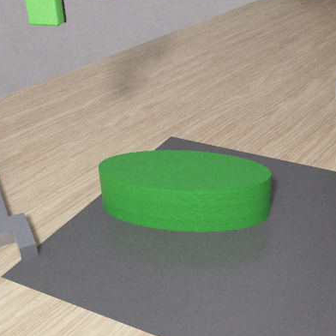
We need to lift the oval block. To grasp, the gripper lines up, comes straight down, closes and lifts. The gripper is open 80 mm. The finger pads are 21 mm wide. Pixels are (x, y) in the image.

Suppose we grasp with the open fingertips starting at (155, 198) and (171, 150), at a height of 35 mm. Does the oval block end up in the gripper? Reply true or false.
true
